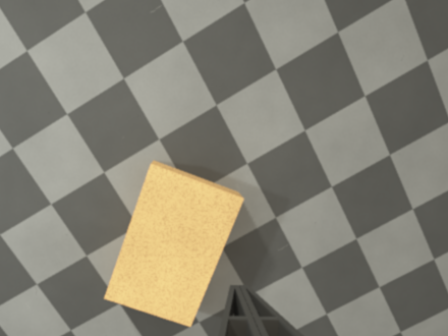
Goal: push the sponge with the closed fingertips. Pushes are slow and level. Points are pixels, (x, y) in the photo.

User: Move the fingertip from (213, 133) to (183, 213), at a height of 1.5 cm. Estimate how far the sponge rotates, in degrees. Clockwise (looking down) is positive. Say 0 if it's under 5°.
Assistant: 0
